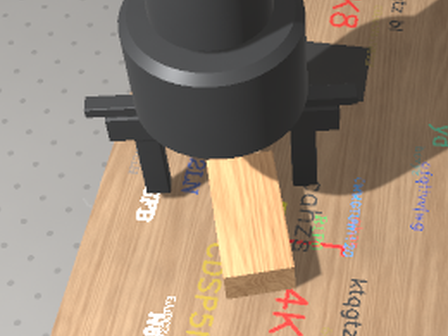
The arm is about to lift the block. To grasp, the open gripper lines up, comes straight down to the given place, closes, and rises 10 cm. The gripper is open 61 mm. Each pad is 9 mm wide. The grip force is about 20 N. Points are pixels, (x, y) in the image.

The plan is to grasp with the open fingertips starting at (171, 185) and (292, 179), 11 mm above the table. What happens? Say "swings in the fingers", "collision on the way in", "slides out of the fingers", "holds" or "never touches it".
holds
